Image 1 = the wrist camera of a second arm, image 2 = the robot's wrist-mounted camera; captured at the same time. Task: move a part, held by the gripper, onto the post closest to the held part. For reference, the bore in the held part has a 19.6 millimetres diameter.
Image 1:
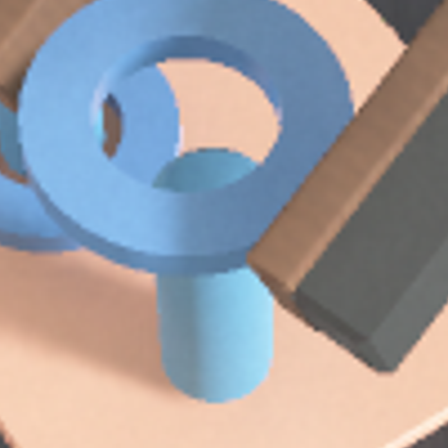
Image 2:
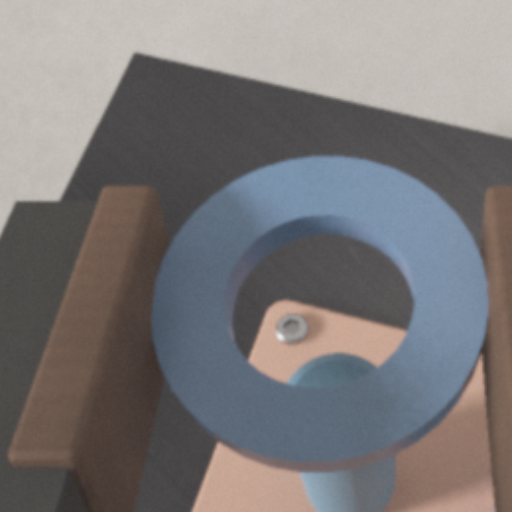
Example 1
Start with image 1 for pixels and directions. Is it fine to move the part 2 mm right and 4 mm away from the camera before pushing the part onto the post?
Yes. It's already straight, so go ahead.
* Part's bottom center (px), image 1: [186, 135]
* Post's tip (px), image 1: [211, 191]
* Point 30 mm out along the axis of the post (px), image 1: [206, 24]
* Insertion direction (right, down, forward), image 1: [0.00, 0.49, 0.87]
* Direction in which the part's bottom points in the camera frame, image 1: [-0.02, 0.47, 0.88]
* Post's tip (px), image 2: [336, 402]
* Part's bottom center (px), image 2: [323, 314]
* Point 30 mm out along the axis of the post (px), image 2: [318, 294]
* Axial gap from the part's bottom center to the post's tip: 16 mm
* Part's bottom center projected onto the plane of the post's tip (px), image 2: [332, 368]
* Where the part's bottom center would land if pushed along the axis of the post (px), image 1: [190, 218]
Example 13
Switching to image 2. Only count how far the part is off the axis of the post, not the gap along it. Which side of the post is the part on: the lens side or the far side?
the far side
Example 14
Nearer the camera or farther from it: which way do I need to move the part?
Nearer the camera.
